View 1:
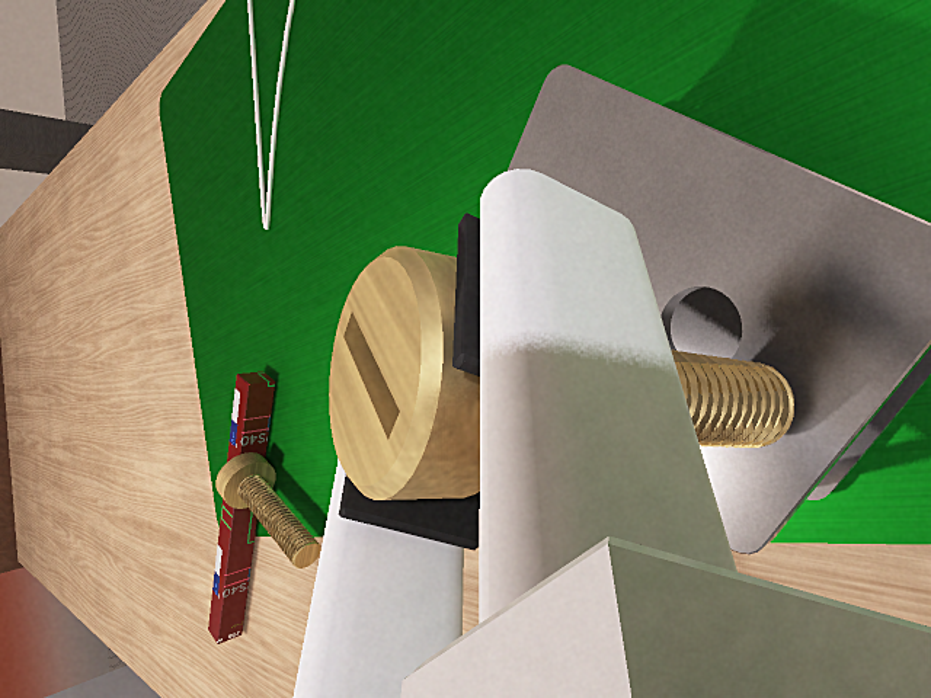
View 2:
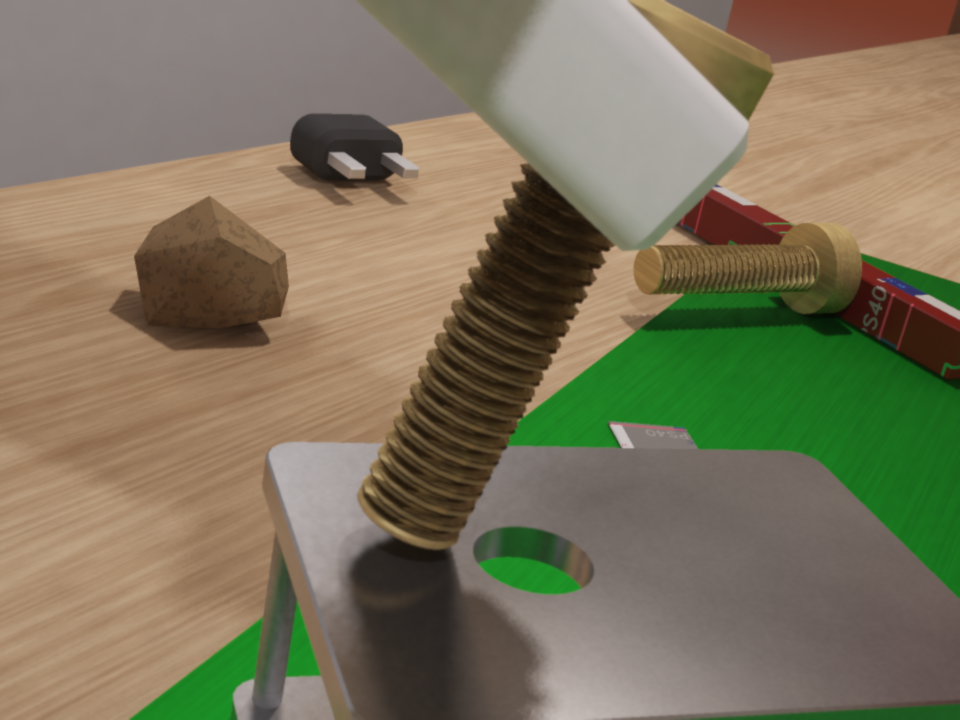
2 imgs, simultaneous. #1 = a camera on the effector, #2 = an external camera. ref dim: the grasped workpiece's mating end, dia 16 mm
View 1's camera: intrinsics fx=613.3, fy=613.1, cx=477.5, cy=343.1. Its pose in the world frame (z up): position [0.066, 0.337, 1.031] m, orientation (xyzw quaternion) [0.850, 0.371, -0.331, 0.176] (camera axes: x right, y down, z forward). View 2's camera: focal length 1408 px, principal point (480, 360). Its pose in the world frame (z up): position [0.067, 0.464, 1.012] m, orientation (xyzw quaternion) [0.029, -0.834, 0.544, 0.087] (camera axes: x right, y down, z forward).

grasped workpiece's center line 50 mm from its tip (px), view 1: (546, 386)
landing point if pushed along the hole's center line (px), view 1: (763, 402)
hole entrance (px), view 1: (698, 329)

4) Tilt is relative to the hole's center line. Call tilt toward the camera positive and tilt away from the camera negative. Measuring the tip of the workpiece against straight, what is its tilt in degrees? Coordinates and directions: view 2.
+6.5°

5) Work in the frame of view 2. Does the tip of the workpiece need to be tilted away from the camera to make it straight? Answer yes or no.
yes
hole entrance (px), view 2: (533, 559)
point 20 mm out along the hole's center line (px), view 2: (561, 434)
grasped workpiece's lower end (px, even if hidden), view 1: (755, 405)

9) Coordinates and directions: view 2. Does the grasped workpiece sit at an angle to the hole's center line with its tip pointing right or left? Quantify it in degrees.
left, 15.3°

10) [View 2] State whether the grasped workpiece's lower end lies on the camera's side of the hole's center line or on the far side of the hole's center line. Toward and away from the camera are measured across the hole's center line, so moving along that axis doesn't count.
camera's side

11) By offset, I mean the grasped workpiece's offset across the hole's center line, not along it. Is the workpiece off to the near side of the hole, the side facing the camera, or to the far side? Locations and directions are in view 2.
near
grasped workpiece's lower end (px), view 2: (406, 518)
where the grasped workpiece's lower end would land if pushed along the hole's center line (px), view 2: (401, 541)
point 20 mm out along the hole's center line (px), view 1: (650, 333)
